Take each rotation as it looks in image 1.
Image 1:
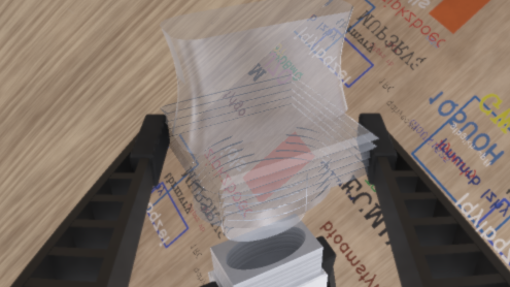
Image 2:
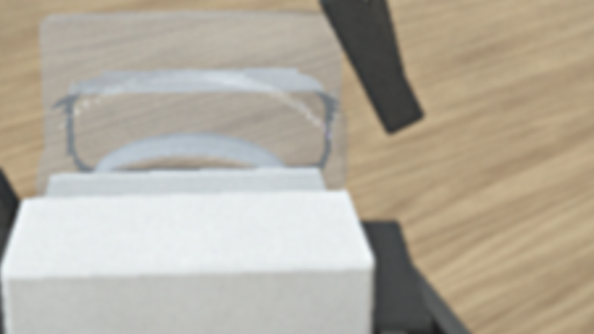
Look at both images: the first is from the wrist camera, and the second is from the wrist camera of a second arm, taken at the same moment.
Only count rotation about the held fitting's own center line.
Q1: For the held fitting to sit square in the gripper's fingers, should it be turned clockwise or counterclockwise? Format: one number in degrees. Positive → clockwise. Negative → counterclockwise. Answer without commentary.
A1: 27
